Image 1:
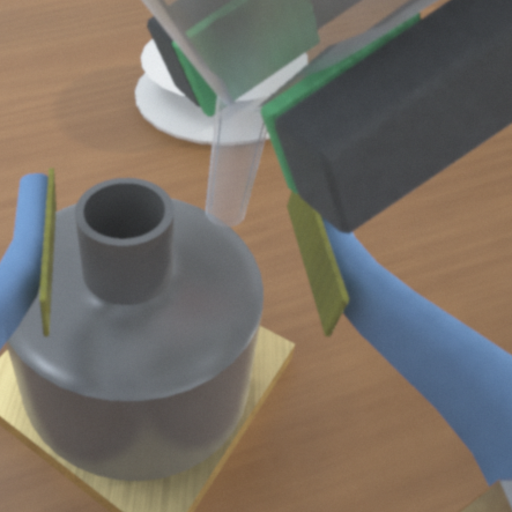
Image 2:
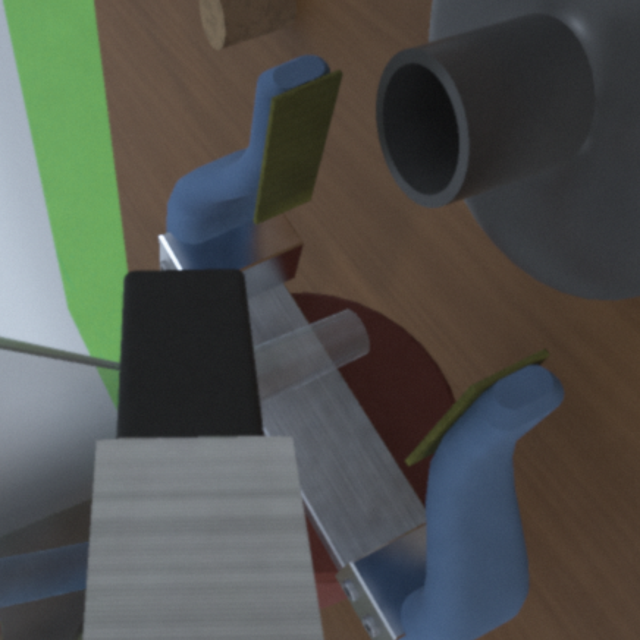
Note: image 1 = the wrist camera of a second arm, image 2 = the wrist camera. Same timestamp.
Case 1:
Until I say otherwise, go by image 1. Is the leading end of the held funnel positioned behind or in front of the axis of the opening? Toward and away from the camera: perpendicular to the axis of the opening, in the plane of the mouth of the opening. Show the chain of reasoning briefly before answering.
Image 1: tip at x=224, y=212, opening at x=124, y=209
Image 2: tip at x=356, y=331, opening at x=418, y=131
Let g be the gap along the axis, d the offset away from image 1's camera, and s the offset to the right in image 1
s ≈ 20.8 mm
In image 1 it looks -1.6 mm out along the axis: 0.73 g + 0.68 d - 0.07 s = -1.6
In image 2 it looks 15.2 mm out along the axis: 0.85 g - 0.47 d - 0.24 s = 15.2
Solving: g = 14.8 mm, d = -16.1 mm
So: In front
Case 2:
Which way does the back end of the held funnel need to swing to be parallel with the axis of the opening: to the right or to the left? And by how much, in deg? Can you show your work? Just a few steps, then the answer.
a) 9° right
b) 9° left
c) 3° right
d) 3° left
Tip at x=224, y=212
30 mm back along its center line: x=249, y=82
If it were straight, that would be at x=237, y=75
The difference has a component of 10.7 px to the right
At about 6.49 px/mm, that's 10.7 / 6.49 = 1.6 mm
Its back end leans asin(1.6 / 30) = 3° that way, so its tip points to the left
So: d
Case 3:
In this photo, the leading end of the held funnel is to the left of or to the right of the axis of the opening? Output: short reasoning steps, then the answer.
Tip at x=224, y=212, opening at x=124, y=209
Gap along the axis ≈ 14.9 mm
Pushed straight in, it lands at x=220, y=265
Its miss has a component of 96.4 px to the right
Scale that way ≈ 4.63 px/mm
Offset = 96.4 / 4.63 = 20.8 mm
So: Right
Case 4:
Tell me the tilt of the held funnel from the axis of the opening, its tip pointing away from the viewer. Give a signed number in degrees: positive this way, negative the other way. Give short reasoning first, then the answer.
If it were straight, the held funnel would be seen about 47° from end-on
It's seen about 44° from end-on
Its back end leans 47 - 44 = 3° toward the viewer, so its tip points away from the viewer
So: 3
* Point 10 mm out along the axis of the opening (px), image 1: x=122, y=176
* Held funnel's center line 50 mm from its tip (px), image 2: x=54, y=466
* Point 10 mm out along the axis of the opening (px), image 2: x=358, y=149
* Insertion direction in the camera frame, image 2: [0.92, -0.33, 0.20]
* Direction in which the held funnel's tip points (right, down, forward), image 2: [0.90, -0.40, 0.15]
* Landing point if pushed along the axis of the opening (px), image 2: x=439, y=301
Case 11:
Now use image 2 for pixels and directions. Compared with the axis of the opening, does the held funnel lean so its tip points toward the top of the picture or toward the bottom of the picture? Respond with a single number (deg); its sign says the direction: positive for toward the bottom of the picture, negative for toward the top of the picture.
-4
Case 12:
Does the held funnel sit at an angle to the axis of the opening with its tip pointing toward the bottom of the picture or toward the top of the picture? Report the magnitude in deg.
Up, 4°
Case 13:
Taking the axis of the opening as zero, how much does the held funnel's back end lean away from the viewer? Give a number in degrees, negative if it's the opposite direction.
2
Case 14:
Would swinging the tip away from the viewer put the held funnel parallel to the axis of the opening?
Yes
